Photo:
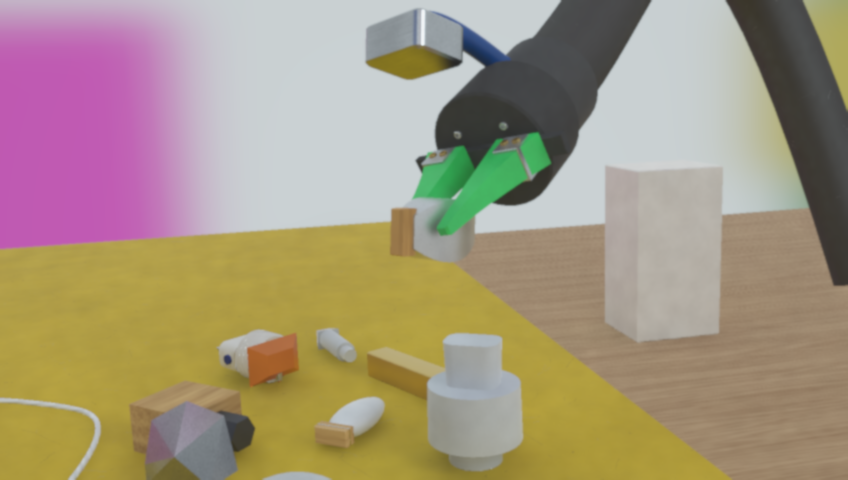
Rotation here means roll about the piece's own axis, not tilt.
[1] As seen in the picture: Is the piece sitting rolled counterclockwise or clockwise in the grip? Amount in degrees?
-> 9° clockwise

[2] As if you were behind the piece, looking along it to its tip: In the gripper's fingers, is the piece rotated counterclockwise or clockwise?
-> counterclockwise
